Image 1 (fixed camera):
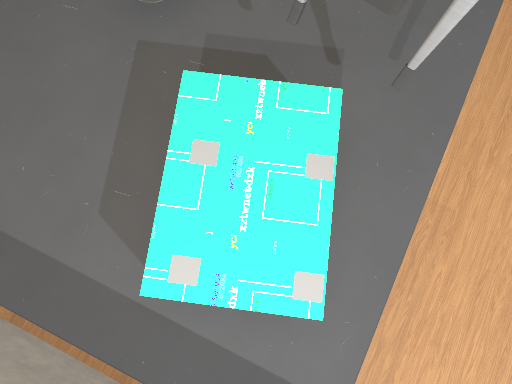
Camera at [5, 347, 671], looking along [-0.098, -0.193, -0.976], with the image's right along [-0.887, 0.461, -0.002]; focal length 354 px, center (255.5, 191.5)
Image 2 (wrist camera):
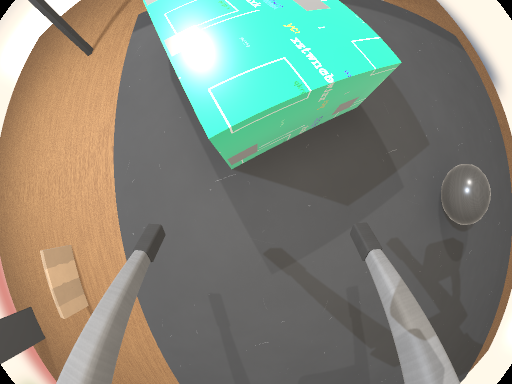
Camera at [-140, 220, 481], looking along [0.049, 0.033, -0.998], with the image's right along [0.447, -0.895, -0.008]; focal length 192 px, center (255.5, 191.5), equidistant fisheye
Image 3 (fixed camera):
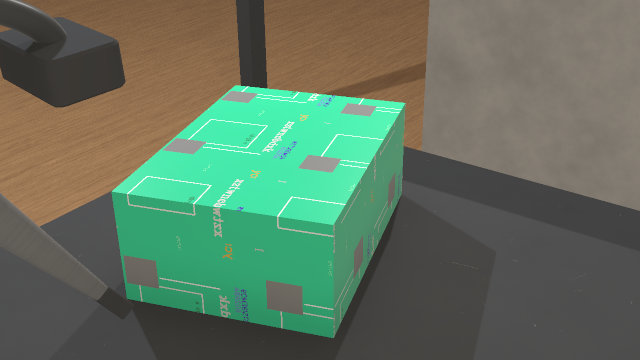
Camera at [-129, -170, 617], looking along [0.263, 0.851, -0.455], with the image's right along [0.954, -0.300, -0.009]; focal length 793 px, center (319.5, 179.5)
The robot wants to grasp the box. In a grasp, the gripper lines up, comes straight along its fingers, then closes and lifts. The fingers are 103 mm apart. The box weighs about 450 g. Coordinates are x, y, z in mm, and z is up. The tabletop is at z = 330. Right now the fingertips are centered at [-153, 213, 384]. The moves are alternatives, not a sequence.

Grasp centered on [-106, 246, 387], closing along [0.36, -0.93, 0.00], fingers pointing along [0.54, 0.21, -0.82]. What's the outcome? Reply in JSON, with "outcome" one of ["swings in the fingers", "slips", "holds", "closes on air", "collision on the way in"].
{"outcome": "slips"}

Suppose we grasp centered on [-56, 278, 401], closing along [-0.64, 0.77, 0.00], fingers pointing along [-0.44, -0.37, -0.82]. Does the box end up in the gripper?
No

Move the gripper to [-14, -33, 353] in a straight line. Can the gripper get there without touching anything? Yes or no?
No

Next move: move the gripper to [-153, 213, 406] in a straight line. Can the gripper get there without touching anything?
Yes
